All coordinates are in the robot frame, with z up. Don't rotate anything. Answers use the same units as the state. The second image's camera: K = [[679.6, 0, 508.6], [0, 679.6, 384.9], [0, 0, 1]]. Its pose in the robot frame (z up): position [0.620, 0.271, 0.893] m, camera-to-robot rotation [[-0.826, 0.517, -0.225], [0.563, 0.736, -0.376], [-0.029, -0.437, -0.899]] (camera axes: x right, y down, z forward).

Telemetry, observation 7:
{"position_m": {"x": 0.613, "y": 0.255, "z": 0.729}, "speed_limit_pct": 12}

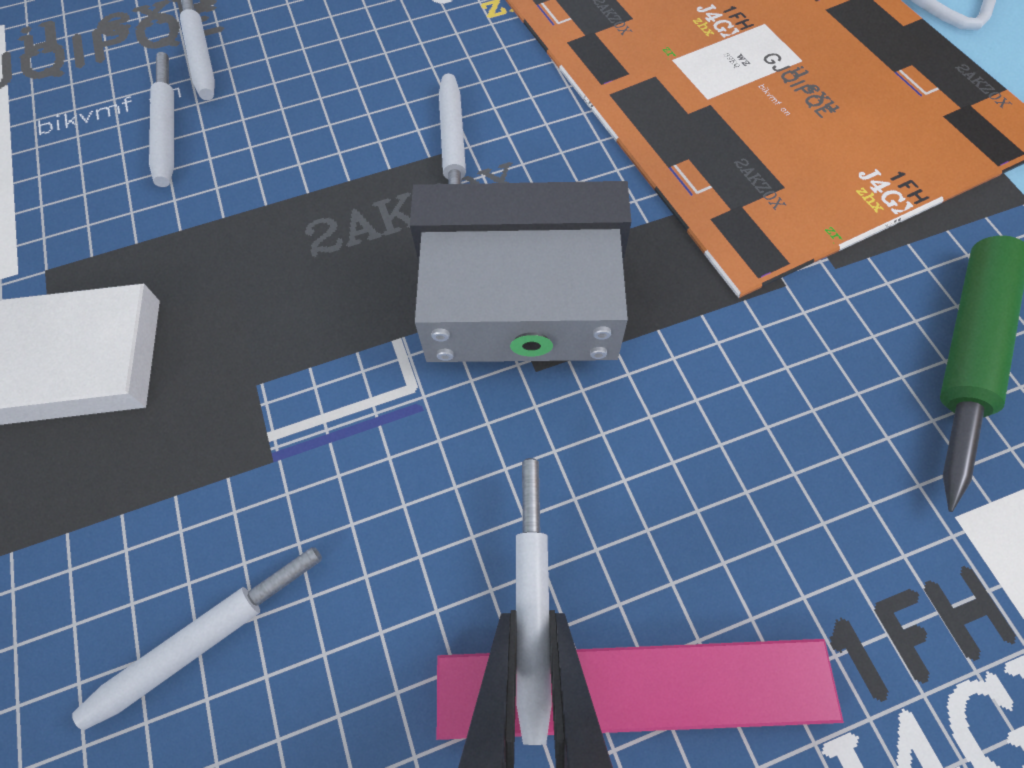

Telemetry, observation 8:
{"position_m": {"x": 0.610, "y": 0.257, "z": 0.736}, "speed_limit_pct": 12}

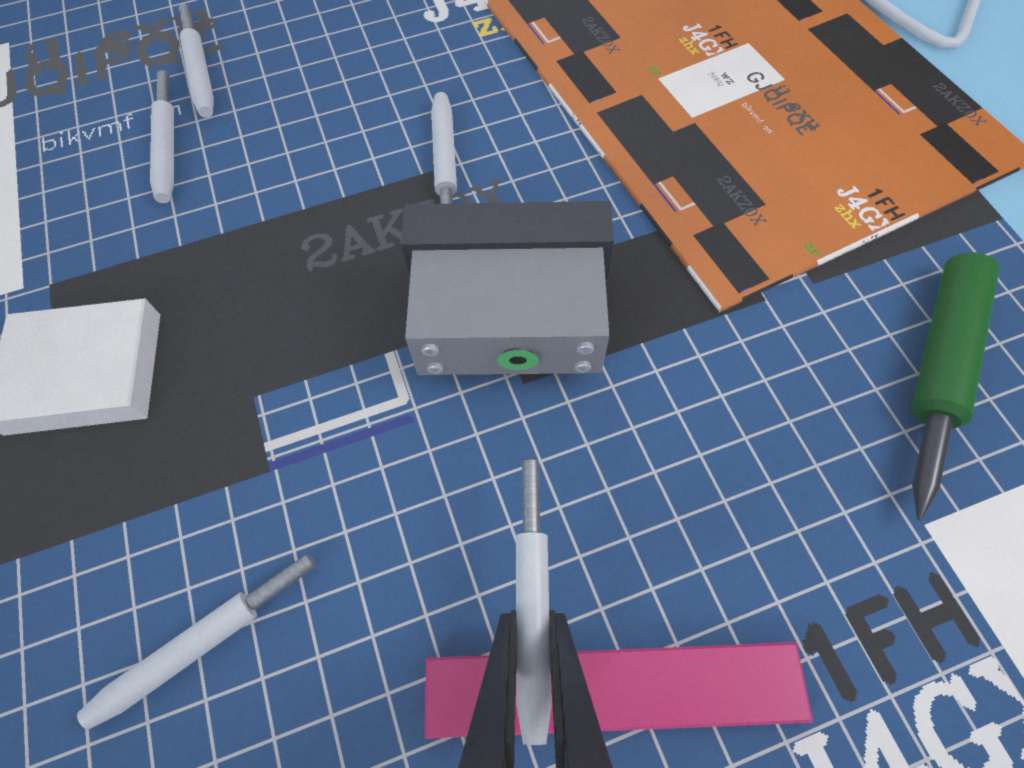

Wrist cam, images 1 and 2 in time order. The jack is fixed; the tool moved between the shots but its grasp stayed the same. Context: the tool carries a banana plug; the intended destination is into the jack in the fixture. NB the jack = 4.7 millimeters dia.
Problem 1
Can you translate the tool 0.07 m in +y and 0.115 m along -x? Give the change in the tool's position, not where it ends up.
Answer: {"x": -0.115, "y": 0.070, "z": 0.000}

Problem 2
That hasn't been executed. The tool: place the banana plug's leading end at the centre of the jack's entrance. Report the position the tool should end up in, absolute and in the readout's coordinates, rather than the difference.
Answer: {"x": 0.597, "y": 0.232, "z": 0.734}

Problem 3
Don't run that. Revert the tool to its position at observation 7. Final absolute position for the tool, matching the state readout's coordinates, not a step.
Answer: {"x": 0.613, "y": 0.255, "z": 0.729}
